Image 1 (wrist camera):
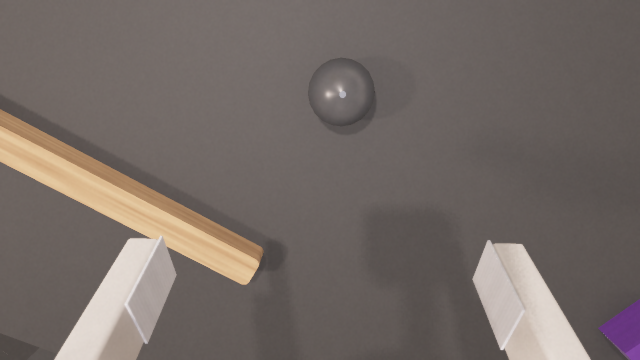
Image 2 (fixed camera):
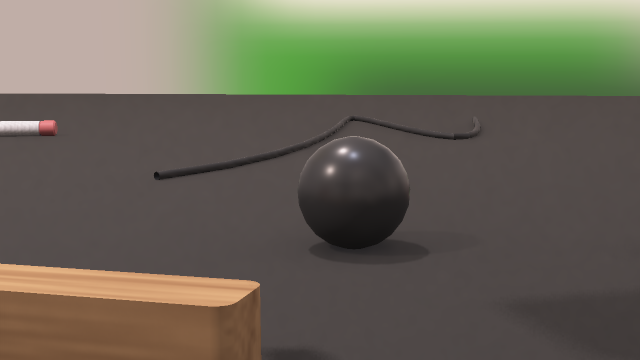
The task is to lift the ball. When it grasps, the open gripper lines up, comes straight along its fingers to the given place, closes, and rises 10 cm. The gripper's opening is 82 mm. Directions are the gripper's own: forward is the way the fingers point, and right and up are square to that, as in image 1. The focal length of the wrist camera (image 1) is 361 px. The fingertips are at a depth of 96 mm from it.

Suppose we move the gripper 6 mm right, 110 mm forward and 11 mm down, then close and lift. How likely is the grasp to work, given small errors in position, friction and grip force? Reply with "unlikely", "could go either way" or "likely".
likely

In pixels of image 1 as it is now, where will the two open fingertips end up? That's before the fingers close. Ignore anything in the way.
[260, 111] and [415, 113]

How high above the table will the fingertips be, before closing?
16 mm

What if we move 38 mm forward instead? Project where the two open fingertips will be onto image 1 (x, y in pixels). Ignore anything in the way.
[208, 173] and [442, 176]

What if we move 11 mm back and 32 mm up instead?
[107, 185] and [545, 191]

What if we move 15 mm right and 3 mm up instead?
[222, 247] and [540, 252]

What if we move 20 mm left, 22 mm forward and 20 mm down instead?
[149, 246] and [385, 249]

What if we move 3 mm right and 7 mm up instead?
[176, 236] and [500, 241]

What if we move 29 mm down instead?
[192, 319] and [455, 323]

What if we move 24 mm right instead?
[259, 257] and [570, 261]
